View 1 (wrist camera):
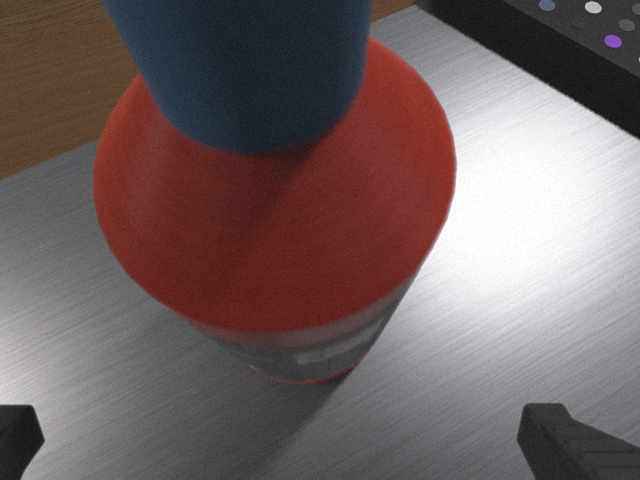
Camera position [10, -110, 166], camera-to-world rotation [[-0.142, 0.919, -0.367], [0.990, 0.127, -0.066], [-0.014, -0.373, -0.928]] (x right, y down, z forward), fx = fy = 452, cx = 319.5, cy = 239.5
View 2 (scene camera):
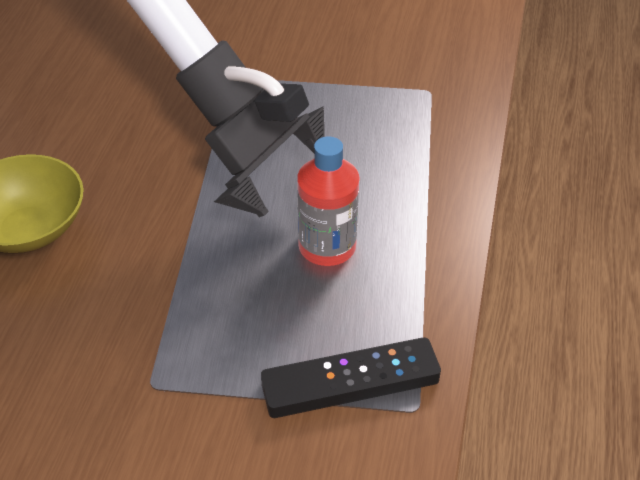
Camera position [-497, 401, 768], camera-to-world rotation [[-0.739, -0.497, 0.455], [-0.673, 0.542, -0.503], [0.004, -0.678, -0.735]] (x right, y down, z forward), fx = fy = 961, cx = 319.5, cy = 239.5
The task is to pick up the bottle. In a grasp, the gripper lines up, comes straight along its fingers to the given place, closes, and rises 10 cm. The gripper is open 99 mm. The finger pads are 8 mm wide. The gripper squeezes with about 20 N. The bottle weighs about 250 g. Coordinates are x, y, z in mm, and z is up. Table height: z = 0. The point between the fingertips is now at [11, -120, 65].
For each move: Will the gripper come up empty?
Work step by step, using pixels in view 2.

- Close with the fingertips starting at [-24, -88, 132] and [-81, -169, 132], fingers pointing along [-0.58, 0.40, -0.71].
Open fingertips: [297, 168] and [395, 153]
Their height above the table: 132 mm
Way in: clear.
The fingers overlap it by 17 mm from their tips.
Width at the pads: 27 mm
Once gripped, the pads press on it about 5° from head-on.
Weight: about 250 g
Center of mass: [327, 206]
The pads can hold that.
Answer: No
